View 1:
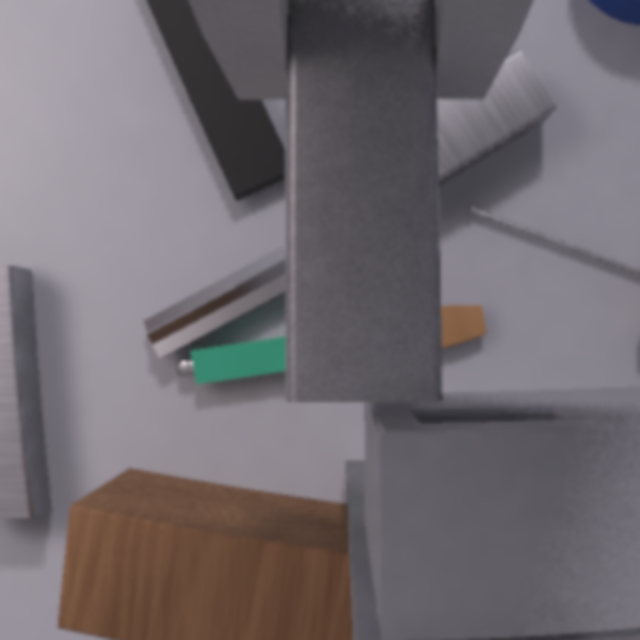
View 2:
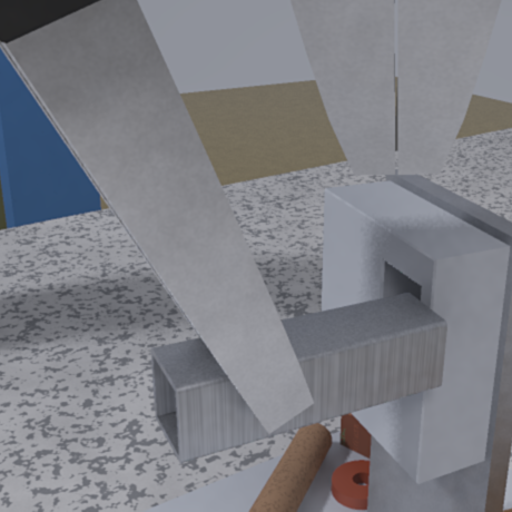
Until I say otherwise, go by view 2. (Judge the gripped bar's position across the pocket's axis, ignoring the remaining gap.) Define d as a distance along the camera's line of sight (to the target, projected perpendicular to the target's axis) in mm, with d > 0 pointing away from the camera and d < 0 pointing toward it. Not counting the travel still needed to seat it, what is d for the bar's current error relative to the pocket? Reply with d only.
-14
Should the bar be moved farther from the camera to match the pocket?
Yes
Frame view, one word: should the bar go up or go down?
up
